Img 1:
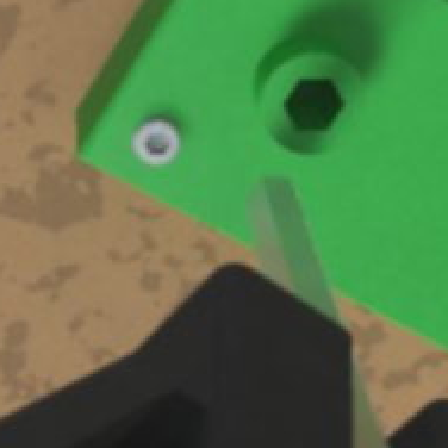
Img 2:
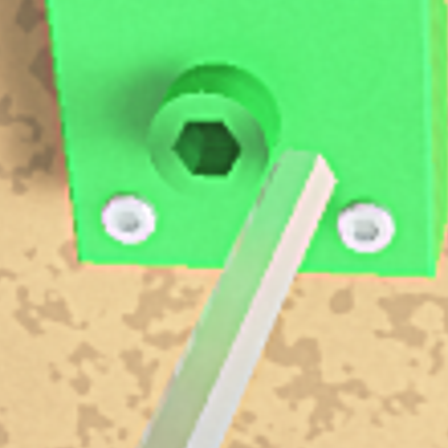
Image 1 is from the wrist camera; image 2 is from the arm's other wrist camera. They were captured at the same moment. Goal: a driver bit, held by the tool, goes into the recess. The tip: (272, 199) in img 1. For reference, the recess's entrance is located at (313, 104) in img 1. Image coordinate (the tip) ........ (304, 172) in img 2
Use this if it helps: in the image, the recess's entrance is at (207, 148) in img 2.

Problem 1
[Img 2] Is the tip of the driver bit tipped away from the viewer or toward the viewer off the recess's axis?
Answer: toward
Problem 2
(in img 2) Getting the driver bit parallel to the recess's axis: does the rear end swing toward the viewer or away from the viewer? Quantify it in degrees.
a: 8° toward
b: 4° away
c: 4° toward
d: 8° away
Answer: a
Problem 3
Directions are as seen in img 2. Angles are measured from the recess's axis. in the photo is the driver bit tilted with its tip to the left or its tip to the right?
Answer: right
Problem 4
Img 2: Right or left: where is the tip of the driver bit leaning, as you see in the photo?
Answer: right
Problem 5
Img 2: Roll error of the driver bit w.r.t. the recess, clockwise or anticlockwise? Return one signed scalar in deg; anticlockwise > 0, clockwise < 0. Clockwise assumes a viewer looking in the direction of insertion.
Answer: -5
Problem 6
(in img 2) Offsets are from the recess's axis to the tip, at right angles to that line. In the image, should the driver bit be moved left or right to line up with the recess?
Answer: Left
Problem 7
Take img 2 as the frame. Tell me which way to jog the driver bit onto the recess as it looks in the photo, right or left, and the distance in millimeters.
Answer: Left, 7.8 millimeters
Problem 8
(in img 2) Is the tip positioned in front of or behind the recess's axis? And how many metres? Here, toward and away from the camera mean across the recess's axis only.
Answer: in front, 0.0036 m
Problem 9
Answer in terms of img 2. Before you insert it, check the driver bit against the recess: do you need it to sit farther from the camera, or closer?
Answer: Farther
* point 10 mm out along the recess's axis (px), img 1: (331, 145)
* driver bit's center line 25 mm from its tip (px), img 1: (298, 289)
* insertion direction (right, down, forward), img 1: [-0.13, -0.40, 0.91]
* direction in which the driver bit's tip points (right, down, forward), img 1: [-0.09, -0.26, 0.96]
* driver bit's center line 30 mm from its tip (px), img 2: (186, 427)
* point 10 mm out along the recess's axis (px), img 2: (180, 208)
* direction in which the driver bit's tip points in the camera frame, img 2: [0.34, -0.59, 0.73]
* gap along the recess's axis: 0.0043 m
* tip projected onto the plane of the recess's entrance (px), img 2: (313, 147)
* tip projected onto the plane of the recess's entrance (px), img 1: (266, 181)
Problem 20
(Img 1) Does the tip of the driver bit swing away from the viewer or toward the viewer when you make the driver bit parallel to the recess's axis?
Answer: toward
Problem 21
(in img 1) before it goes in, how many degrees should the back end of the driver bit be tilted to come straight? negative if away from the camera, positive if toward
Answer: -9°
